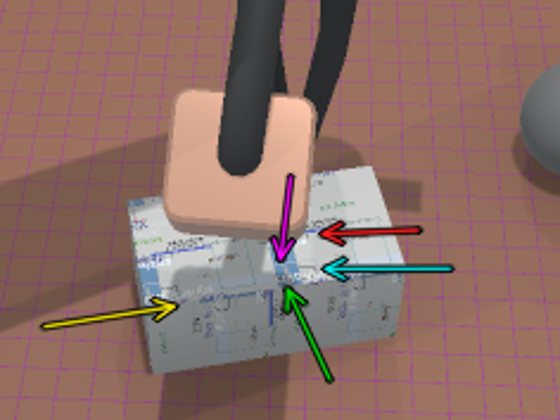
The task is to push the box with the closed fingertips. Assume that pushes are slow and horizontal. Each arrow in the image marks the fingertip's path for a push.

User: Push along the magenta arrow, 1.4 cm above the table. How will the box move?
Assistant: It slides, and turns clockwise by about 20° (seen from above).
